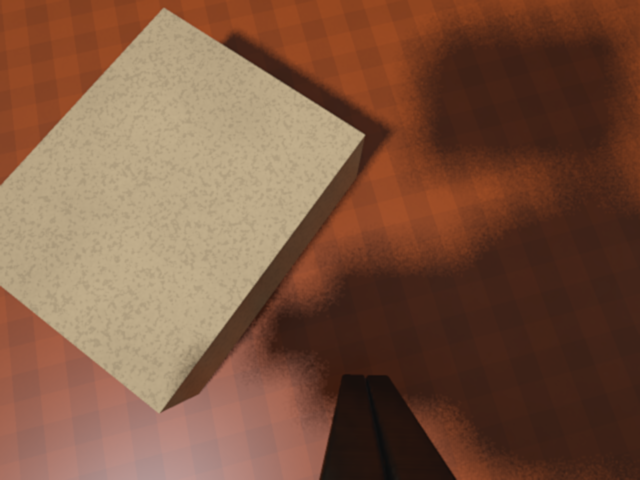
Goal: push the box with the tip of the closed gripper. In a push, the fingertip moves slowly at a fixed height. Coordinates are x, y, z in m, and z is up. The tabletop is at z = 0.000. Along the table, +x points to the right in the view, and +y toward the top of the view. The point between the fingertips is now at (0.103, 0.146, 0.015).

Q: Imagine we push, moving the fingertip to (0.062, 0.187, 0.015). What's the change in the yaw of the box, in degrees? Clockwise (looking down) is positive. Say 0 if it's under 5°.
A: 0
